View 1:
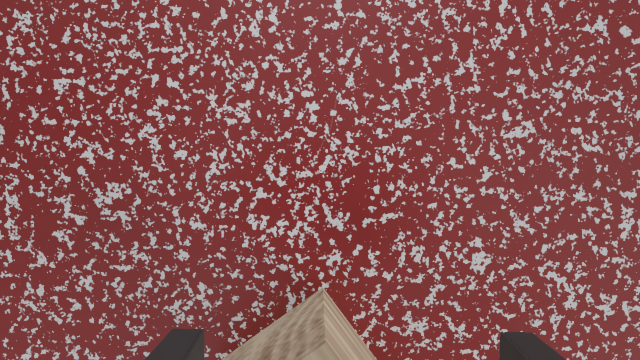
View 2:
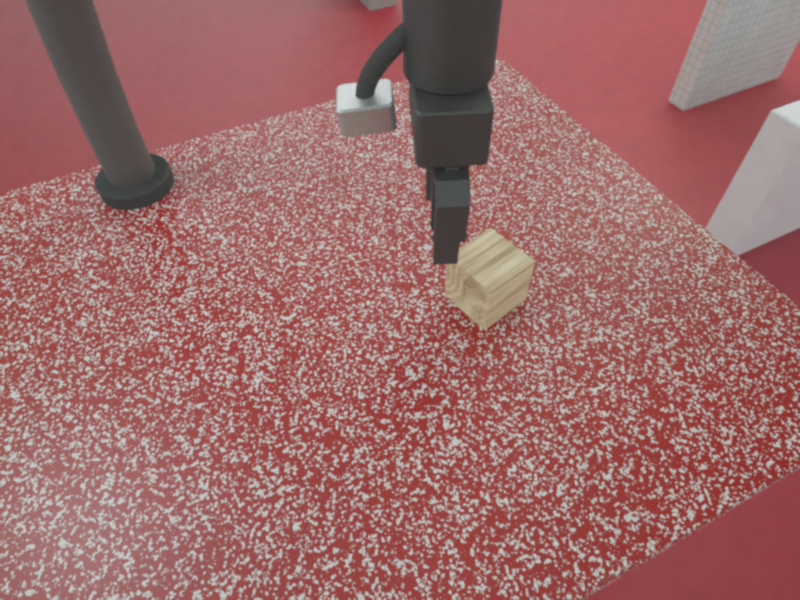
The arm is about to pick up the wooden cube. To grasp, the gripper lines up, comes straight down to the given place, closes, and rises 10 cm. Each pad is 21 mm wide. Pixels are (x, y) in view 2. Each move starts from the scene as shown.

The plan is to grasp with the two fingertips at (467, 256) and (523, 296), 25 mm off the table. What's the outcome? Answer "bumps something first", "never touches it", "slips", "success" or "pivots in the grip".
success

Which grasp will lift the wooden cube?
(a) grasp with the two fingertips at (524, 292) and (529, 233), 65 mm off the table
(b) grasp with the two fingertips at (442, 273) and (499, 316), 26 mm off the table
(b)

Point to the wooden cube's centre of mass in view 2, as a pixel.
(487, 278)

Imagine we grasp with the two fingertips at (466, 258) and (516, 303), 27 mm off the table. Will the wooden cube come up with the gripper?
Yes.

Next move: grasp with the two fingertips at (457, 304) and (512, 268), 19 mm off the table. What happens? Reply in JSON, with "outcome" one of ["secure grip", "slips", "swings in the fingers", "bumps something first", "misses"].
{"outcome": "secure grip"}

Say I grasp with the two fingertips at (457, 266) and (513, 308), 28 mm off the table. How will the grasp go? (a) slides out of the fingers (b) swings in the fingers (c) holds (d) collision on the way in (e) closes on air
c

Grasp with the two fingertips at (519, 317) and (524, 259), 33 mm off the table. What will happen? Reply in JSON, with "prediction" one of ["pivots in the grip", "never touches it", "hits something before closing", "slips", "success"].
{"prediction": "slips"}

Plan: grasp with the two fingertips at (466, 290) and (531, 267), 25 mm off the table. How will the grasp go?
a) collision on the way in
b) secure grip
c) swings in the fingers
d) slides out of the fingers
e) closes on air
a

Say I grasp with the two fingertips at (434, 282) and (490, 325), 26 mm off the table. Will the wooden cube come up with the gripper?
No

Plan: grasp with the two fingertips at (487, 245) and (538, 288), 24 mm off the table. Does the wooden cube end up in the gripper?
Yes
